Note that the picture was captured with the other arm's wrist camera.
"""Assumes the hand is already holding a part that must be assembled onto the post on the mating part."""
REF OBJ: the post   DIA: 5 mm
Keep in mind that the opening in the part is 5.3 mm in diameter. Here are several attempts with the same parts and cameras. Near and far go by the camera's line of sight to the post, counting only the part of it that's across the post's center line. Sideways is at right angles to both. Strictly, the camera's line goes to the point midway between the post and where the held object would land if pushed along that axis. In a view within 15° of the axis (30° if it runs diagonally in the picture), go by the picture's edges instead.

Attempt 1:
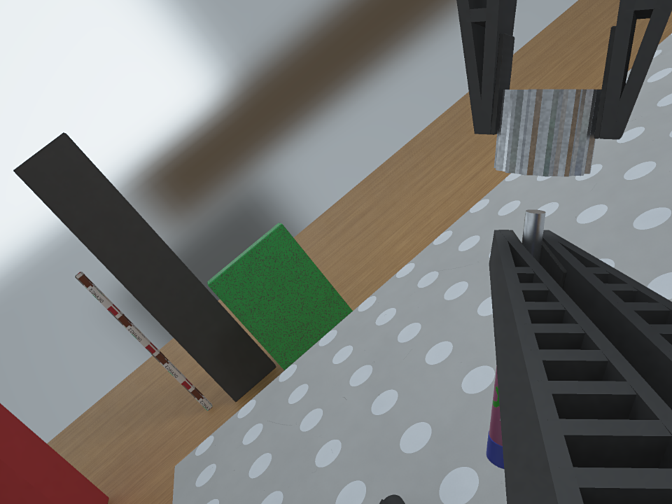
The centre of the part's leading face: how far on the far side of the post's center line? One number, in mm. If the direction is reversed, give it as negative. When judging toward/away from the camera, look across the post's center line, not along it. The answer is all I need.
0.0

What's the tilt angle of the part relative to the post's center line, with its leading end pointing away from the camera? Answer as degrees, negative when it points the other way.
0
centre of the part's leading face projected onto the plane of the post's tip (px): [535, 211]

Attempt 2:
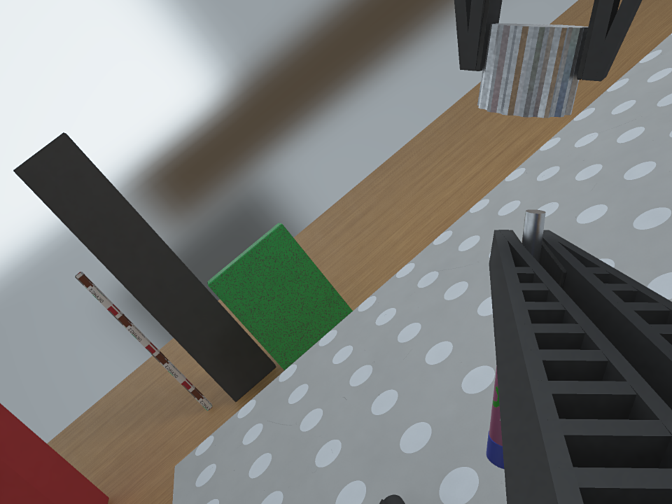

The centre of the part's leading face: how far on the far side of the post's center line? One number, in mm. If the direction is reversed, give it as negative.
+3.3

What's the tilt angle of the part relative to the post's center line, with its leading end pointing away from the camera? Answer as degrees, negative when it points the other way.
+8
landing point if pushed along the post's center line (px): [512, 207]

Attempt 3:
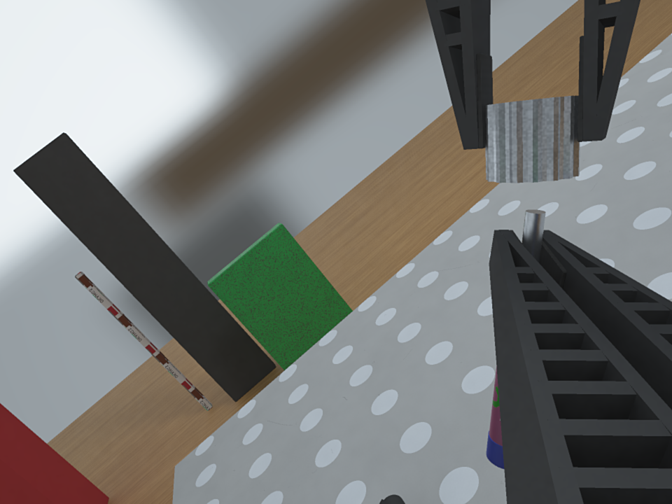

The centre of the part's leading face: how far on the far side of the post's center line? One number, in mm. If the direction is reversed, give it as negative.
+3.4

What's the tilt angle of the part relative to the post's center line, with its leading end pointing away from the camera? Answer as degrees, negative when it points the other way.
-2
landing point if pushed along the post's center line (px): [527, 208]

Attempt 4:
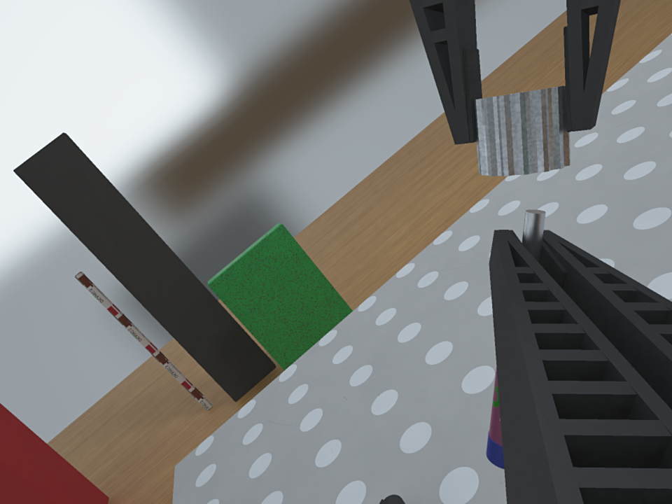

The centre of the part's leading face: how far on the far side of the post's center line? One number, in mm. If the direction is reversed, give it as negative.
+4.4
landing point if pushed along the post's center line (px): [519, 207]

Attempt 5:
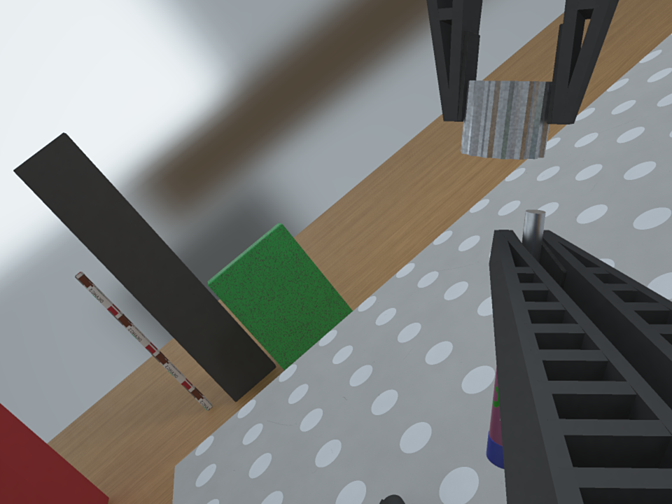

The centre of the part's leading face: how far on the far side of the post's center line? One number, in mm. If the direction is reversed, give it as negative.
+13.3

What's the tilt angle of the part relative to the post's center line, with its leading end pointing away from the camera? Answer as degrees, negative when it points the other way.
+1
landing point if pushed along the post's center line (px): [497, 199]

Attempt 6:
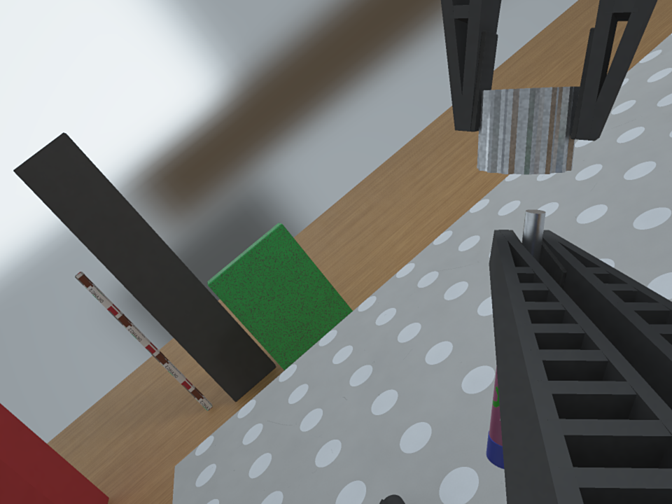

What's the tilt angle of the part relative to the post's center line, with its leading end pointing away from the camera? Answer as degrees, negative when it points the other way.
0
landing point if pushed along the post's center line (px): [518, 210]

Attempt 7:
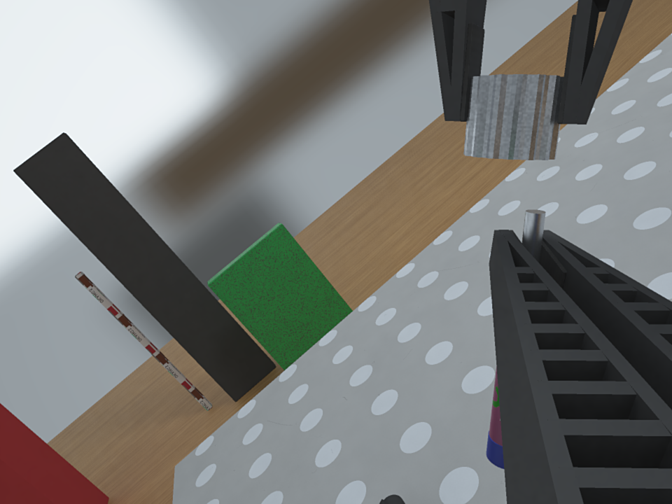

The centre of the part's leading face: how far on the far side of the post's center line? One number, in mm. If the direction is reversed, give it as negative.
+1.6

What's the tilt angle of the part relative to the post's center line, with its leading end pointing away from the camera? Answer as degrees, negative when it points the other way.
-3
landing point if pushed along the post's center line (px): [503, 208]

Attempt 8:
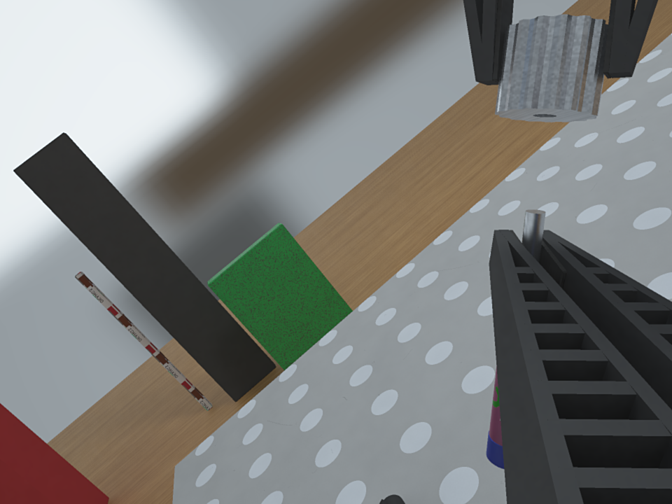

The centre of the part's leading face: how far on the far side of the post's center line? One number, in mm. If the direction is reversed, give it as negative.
-4.3

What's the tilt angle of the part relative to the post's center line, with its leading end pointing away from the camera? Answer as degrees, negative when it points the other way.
-10
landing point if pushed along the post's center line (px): [532, 214]
